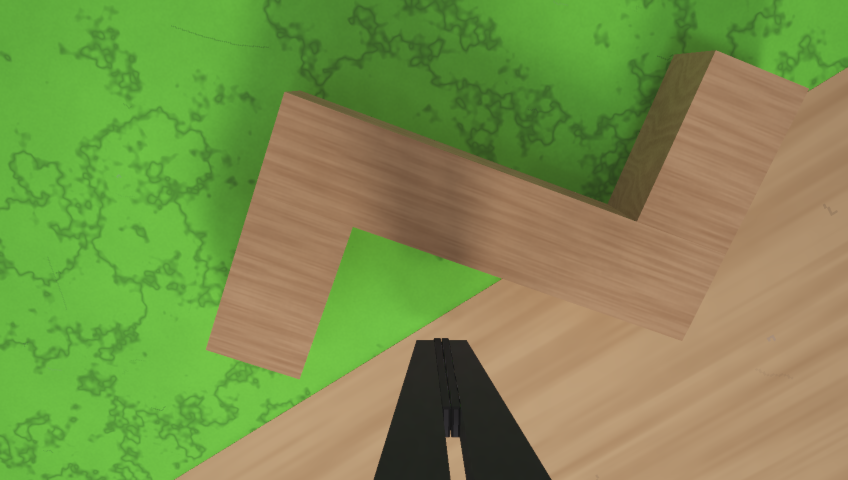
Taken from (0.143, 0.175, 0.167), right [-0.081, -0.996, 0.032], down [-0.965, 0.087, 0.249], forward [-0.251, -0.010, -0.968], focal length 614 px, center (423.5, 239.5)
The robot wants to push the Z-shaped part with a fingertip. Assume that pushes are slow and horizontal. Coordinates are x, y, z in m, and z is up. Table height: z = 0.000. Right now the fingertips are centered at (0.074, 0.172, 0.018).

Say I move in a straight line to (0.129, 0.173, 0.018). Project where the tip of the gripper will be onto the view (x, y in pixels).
(418, 138)

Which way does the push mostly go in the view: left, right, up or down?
up

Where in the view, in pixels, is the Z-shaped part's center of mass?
(489, 214)

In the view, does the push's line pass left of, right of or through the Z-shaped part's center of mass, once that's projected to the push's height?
Left of it

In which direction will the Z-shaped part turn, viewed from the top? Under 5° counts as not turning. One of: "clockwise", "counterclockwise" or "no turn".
clockwise

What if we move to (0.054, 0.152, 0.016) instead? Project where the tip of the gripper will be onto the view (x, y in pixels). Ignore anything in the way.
(516, 407)
